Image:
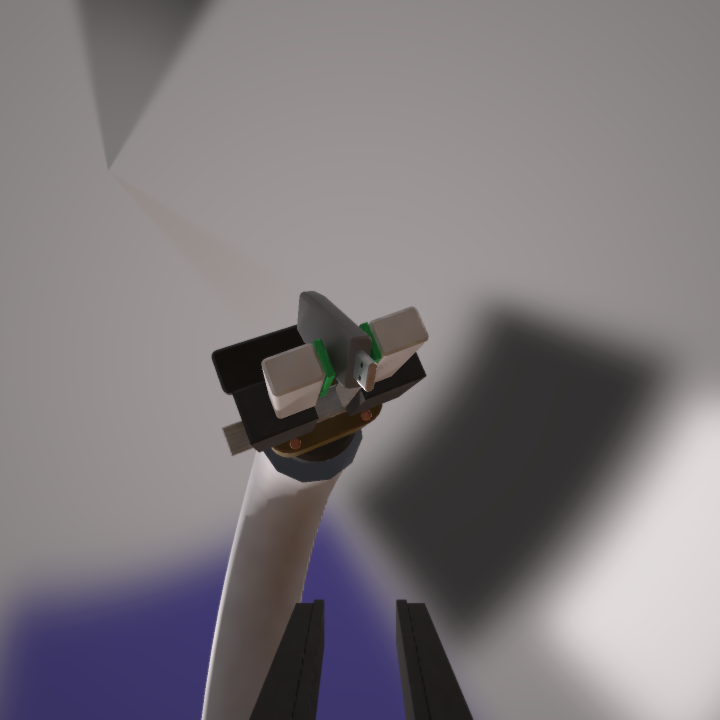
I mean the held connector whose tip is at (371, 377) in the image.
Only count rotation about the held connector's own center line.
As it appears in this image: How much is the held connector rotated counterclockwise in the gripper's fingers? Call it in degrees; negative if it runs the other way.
-19

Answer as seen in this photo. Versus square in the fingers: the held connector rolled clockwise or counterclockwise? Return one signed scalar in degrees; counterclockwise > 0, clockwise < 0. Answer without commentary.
-19

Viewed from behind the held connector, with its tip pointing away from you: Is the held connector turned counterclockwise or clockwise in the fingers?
Counterclockwise

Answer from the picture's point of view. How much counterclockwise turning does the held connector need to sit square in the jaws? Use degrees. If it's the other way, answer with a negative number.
+19
